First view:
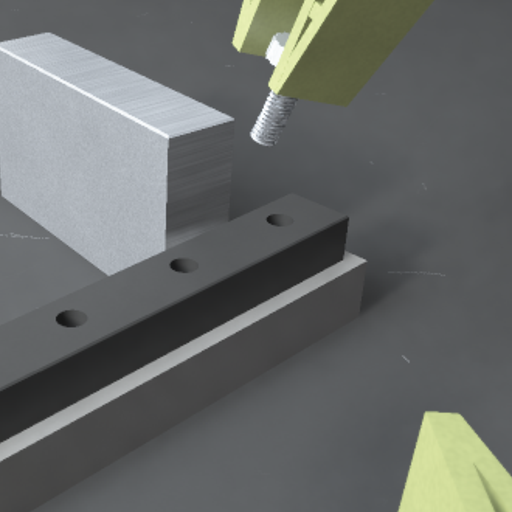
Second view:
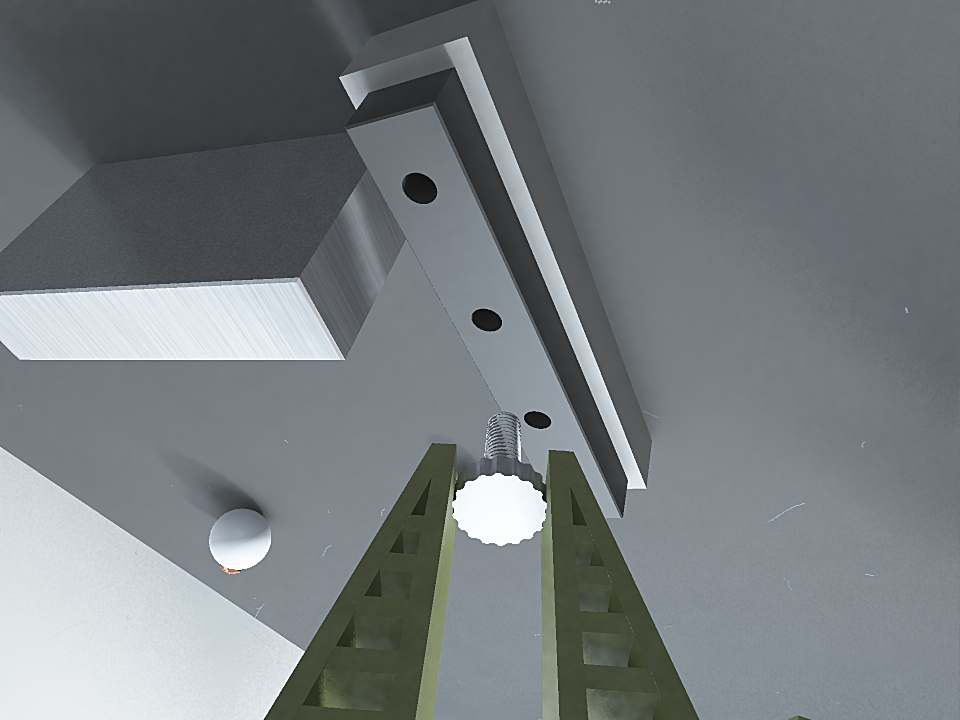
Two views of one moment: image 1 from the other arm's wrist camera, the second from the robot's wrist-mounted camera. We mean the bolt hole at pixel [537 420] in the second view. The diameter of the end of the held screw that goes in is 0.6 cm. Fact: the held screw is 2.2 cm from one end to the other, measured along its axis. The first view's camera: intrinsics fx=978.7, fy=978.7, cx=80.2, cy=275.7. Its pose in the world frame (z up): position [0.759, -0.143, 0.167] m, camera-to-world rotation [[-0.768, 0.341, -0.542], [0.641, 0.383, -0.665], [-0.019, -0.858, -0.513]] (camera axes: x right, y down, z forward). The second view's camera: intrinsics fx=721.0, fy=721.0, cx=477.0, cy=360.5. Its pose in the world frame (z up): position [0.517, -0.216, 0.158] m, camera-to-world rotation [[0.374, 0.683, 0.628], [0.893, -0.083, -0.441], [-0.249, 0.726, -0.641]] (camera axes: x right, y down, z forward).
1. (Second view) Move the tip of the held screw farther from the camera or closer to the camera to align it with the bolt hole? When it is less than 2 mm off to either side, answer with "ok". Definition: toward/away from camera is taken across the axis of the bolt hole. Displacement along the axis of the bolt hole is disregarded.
Farther
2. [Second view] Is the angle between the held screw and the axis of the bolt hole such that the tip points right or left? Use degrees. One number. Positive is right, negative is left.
-8
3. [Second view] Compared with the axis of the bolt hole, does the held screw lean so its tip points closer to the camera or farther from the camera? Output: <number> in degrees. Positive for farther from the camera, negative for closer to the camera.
18
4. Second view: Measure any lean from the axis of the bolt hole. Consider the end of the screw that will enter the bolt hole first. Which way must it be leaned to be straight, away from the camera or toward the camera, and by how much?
Toward the camera, 18°
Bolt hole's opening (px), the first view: (71, 318)
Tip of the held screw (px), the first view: (262, 139)
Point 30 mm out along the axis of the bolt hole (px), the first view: (68, 196)
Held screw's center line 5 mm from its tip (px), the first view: (272, 119)
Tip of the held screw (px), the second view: (504, 424)
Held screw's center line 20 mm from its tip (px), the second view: (499, 503)
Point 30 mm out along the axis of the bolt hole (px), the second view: (511, 523)
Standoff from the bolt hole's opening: 35.5 mm
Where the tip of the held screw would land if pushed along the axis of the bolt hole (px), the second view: (543, 289)
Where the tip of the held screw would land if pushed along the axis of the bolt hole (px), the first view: (251, 281)
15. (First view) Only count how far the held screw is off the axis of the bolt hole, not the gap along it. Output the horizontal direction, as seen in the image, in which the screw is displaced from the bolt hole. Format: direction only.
right
